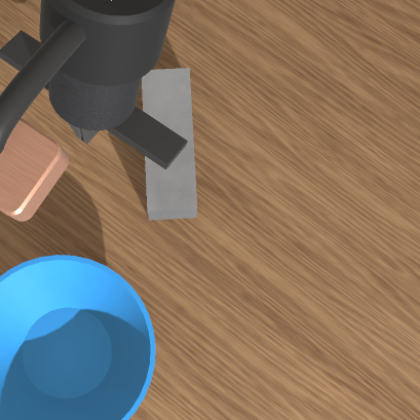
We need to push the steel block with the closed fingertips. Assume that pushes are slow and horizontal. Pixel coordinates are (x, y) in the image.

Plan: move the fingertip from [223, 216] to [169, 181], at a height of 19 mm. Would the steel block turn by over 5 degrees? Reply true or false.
true
